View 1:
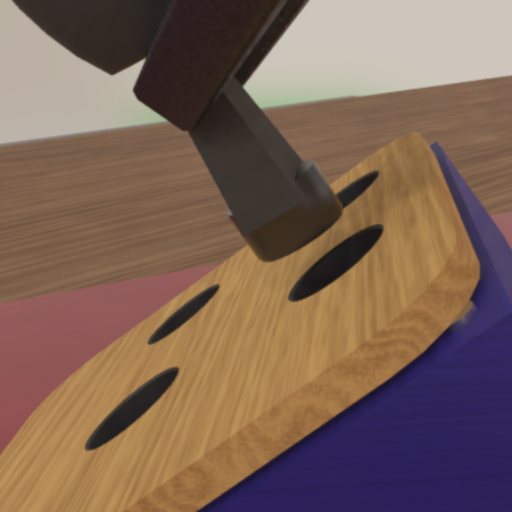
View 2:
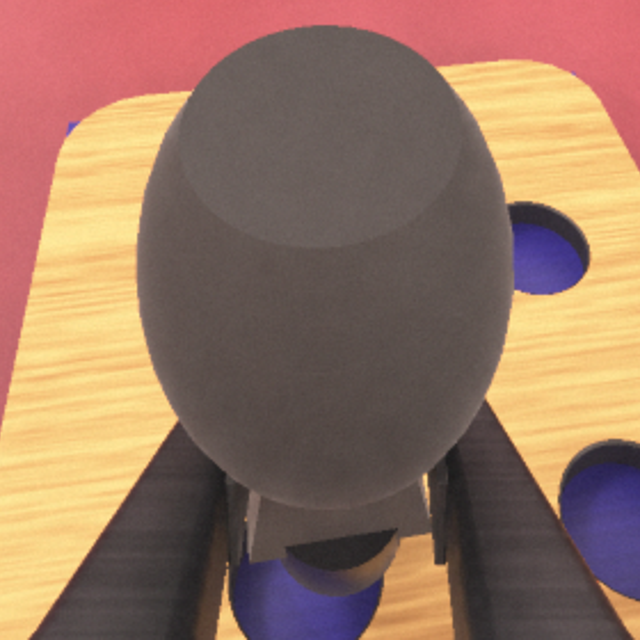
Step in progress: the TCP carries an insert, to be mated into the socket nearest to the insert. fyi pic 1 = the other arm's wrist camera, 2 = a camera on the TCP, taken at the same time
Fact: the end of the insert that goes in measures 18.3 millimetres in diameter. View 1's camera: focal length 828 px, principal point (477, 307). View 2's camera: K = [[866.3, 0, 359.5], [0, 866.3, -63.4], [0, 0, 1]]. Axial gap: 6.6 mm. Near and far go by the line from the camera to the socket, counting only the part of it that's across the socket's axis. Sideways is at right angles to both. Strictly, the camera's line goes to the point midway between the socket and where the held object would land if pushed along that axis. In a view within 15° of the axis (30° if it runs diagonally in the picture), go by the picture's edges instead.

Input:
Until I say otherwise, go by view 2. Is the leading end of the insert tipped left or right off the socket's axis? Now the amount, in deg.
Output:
right, 0.4°
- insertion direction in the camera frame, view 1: [0.56, 0.74, 0.37]
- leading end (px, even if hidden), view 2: (337, 518)
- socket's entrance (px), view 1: (335, 262)
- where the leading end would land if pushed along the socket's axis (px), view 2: (338, 542)
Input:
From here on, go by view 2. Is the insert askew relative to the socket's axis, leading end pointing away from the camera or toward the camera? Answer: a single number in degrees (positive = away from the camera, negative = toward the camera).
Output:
5.9
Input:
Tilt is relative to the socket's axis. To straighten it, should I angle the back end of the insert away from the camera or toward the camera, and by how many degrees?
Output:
Away from the camera, 5.9 degrees
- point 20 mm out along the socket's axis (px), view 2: (300, 495)
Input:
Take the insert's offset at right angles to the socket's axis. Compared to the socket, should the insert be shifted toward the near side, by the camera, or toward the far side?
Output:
Toward the near side, 2.9 mm.
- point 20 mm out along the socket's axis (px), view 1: (263, 173)
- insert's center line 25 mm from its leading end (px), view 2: (334, 439)
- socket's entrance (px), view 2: (306, 569)
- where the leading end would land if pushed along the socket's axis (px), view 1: (325, 262)
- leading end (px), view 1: (302, 235)
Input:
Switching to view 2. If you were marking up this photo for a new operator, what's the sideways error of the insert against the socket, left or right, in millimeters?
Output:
Right, 4.7 mm
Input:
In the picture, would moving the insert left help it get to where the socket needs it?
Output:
Yes
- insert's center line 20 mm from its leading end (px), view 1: (239, 141)
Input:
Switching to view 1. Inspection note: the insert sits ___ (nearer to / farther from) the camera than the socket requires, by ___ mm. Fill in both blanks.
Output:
Farther from, 5.3 mm
